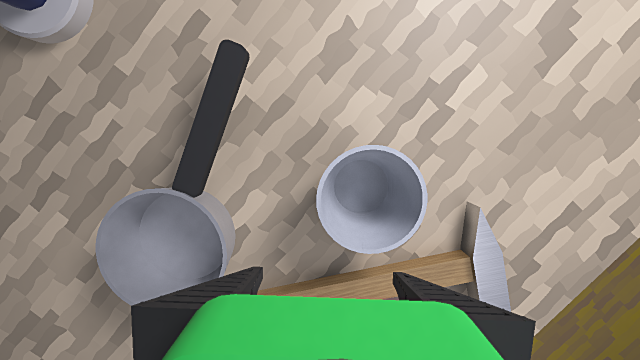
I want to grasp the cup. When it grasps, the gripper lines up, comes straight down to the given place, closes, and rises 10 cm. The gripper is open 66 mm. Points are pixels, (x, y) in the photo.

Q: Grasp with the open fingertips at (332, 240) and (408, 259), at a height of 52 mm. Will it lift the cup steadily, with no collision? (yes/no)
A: no
